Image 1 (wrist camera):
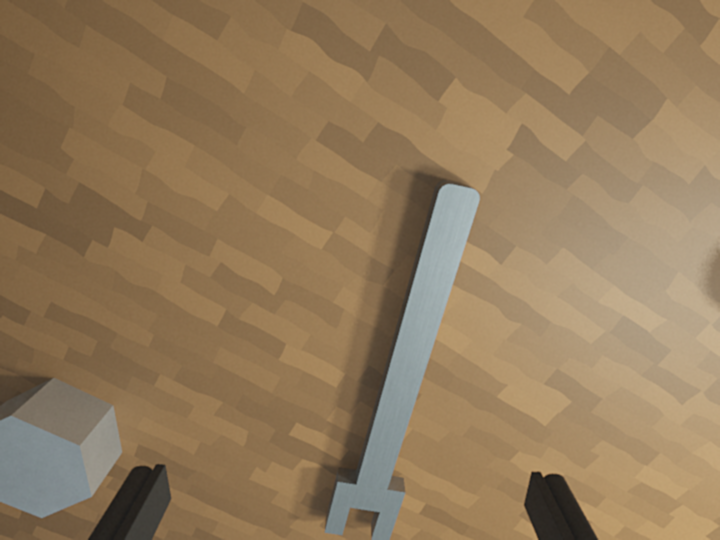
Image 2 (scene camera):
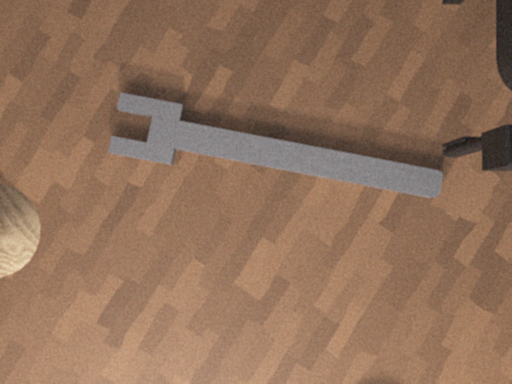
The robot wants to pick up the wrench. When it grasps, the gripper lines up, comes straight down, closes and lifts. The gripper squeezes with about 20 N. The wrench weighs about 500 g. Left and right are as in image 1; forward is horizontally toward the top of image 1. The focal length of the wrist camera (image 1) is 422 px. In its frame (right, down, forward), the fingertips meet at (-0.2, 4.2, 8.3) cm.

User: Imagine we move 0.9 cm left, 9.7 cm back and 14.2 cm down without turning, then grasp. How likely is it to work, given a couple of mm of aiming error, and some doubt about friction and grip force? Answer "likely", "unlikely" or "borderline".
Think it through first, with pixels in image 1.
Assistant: Open fingertips: (281, 405) and (399, 408)
Their height above the table: 0.7 cm
Way in: a finger hits the wrench at (401, 408).
Answer: unlikely
